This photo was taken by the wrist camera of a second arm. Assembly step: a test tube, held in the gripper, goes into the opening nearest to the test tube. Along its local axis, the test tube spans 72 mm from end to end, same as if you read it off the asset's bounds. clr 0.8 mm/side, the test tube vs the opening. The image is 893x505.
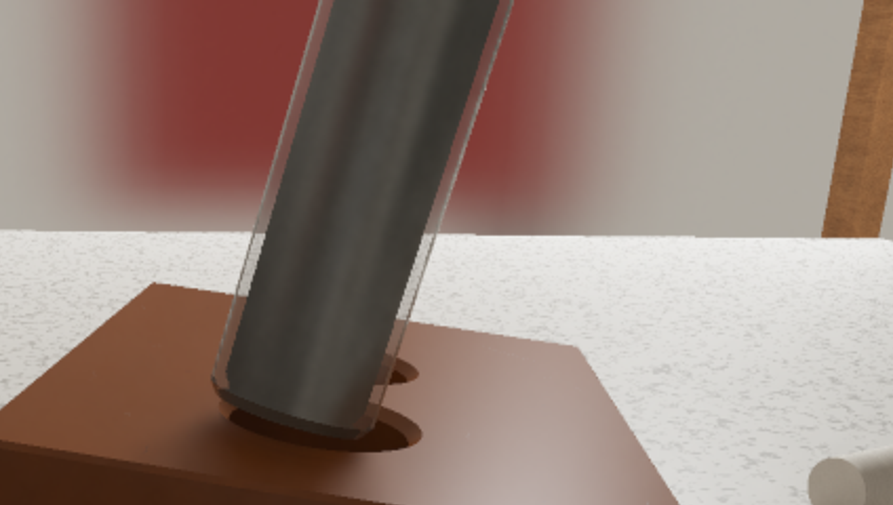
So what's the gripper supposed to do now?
Swing the test tube's back end 8° to the left and 6° toward the viewer, pivoting on its tip. Shift the test tube 2.6 mm to the right and 4.1 mm away from the viewer. Then push it straight in.
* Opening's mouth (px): (320, 418)
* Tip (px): (288, 412)
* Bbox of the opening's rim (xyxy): [230, 391, 409, 447]
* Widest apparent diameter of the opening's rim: 182 px
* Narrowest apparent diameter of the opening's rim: 50 px
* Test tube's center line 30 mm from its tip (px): (407, 27)
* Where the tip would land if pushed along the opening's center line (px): (286, 427)
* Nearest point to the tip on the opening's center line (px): (322, 403)
